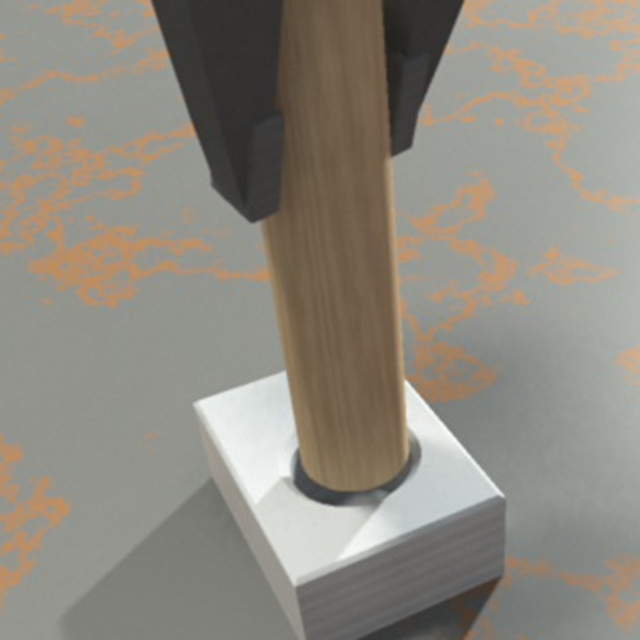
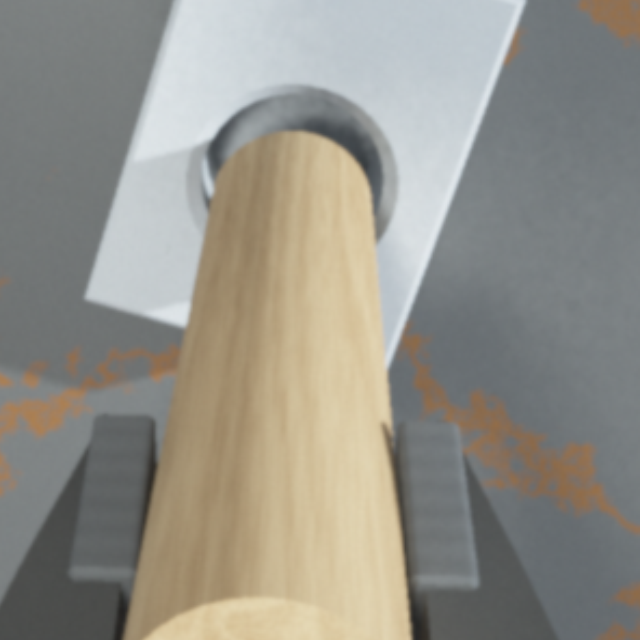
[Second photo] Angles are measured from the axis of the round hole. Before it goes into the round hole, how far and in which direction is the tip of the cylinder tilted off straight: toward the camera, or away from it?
2.0° toward the camera
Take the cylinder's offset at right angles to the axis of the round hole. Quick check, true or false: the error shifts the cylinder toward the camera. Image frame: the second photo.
False
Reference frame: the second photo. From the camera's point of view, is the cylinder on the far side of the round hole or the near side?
The far side
